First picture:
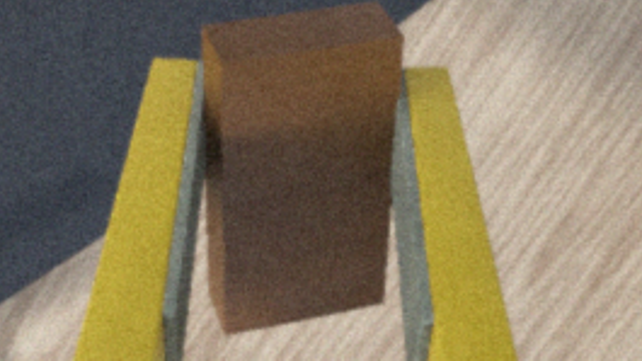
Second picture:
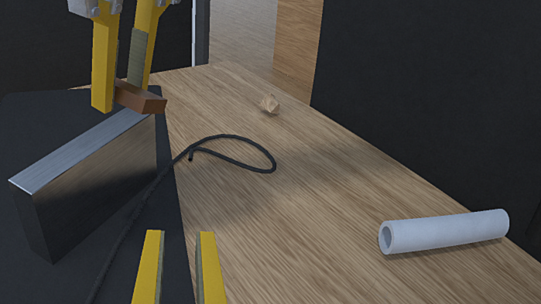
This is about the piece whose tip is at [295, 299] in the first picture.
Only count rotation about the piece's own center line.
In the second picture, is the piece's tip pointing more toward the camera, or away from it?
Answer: Toward

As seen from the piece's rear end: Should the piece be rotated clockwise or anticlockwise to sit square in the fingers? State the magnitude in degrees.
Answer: Clockwise, 18°

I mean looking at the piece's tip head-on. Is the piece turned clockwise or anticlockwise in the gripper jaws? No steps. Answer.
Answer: Clockwise
